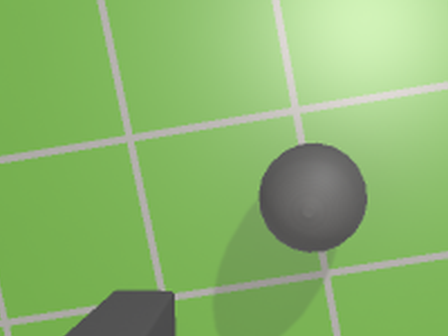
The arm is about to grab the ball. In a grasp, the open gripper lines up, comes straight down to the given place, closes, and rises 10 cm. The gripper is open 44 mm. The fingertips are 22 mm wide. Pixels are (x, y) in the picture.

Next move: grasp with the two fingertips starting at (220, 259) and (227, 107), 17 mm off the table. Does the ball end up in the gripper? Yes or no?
No
